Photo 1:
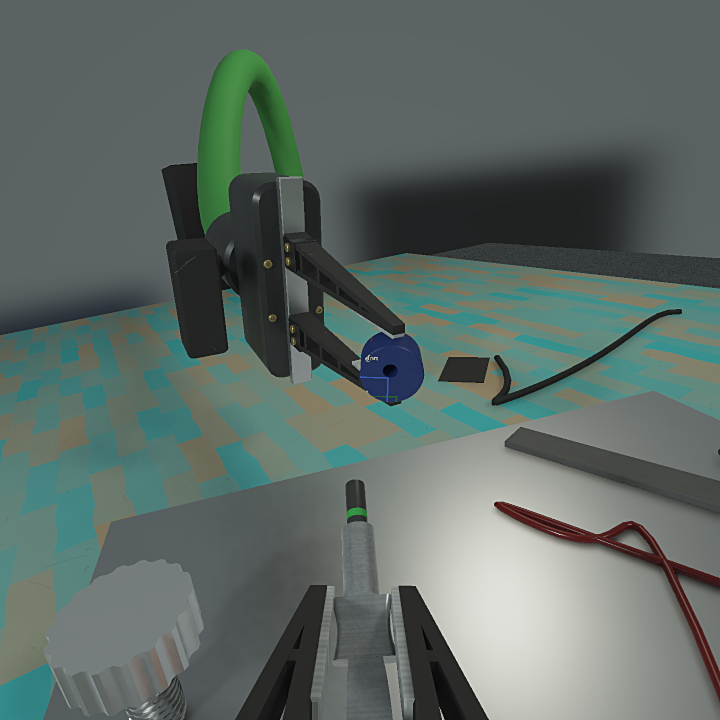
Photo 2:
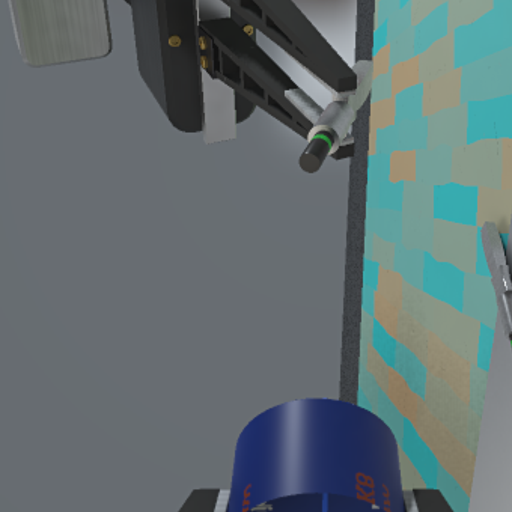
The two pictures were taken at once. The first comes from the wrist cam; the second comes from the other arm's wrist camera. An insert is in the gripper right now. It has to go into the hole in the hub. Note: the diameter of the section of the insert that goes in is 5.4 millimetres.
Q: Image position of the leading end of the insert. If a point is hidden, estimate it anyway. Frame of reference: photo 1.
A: x=355, y=484
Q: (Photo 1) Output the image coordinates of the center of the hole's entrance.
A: x=390, y=371
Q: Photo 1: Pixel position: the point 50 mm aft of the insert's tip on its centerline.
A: x=368, y=699
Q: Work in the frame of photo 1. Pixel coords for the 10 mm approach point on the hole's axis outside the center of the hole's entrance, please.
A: x=390, y=383
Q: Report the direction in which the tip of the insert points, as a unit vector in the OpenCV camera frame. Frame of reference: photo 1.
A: [-0.06, -0.65, 0.75]
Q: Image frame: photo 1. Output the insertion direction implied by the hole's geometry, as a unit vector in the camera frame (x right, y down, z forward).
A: [0.03, -0.44, 0.90]
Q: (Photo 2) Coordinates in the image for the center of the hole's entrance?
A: x=304, y=448
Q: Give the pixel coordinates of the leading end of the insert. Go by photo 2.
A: x=309, y=163
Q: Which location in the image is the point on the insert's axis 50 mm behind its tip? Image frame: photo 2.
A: x=354, y=90
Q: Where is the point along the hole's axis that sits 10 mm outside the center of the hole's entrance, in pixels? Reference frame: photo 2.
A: x=305, y=398
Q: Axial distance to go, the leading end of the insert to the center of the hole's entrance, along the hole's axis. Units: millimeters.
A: 69 mm
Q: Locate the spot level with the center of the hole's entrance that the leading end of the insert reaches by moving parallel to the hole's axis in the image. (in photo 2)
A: x=302, y=399
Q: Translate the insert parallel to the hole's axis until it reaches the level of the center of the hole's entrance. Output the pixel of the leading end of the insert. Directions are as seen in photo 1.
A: x=361, y=369
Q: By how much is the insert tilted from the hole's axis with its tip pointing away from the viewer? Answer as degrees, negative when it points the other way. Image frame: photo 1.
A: -15
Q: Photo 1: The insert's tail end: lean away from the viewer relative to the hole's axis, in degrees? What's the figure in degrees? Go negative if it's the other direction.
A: 15
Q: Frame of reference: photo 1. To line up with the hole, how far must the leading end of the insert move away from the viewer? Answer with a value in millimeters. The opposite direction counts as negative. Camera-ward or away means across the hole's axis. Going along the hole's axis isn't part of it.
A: 1
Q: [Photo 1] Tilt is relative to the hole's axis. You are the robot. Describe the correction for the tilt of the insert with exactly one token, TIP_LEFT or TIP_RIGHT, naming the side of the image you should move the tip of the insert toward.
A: TIP_RIGHT
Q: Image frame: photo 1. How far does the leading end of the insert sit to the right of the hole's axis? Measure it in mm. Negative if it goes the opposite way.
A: -12
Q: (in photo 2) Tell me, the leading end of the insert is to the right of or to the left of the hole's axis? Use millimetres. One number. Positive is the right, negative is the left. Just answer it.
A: -1
